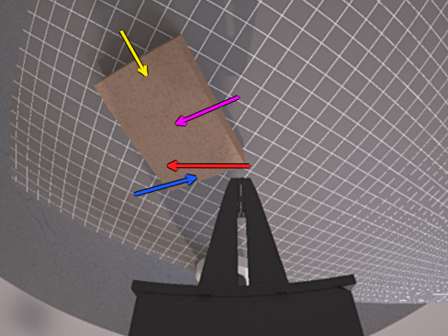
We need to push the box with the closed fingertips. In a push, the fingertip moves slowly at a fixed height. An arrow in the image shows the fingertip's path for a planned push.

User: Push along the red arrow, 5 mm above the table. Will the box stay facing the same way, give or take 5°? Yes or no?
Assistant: No
